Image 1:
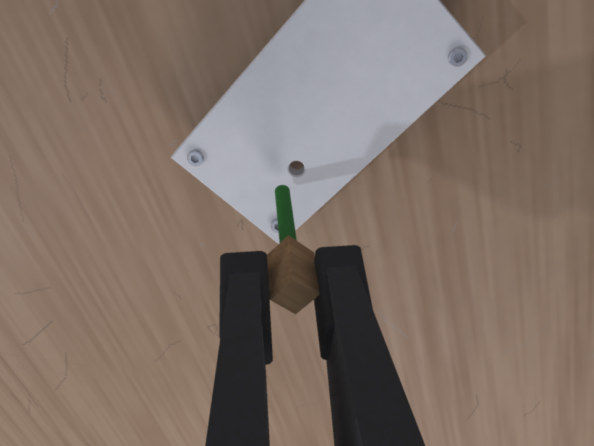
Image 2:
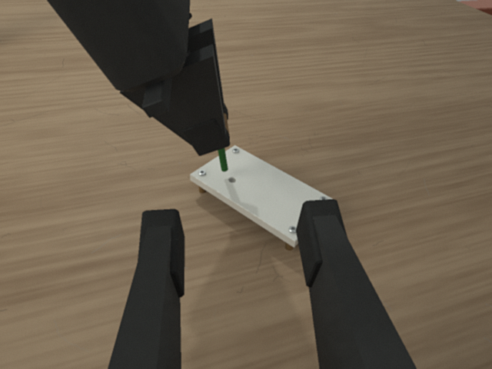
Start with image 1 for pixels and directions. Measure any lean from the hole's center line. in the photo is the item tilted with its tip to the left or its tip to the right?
left
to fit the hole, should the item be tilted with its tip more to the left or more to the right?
right
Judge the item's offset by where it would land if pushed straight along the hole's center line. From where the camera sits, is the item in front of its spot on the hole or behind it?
behind
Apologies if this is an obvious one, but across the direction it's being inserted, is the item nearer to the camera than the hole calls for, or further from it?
further
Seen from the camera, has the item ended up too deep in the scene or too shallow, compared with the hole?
Too deep
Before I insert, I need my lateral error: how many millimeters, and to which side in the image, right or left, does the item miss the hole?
3.6 mm, left
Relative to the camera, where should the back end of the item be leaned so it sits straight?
Toward the camera
